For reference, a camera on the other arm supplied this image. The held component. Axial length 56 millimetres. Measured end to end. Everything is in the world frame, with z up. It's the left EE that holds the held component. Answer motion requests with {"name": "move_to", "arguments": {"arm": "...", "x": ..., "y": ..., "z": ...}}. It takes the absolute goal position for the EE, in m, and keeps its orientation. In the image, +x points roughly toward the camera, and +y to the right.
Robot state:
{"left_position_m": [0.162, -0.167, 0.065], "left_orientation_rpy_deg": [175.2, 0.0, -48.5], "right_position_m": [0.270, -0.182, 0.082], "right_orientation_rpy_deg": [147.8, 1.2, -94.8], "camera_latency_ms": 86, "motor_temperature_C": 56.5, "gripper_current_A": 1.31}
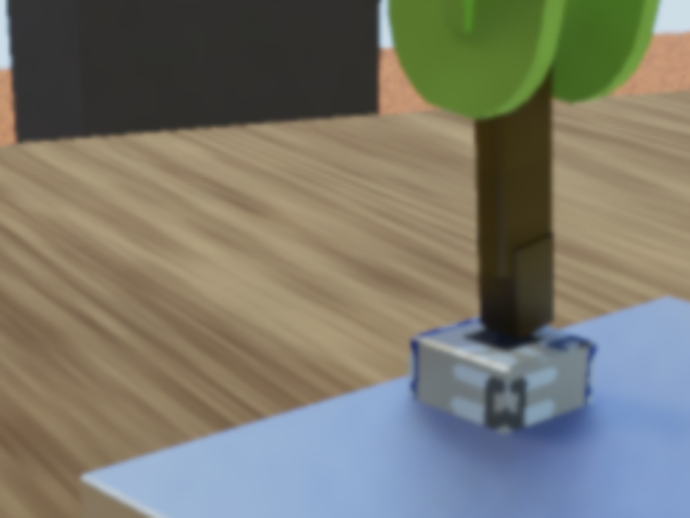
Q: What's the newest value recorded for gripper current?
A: 1.31 A
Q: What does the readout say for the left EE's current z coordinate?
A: 0.065
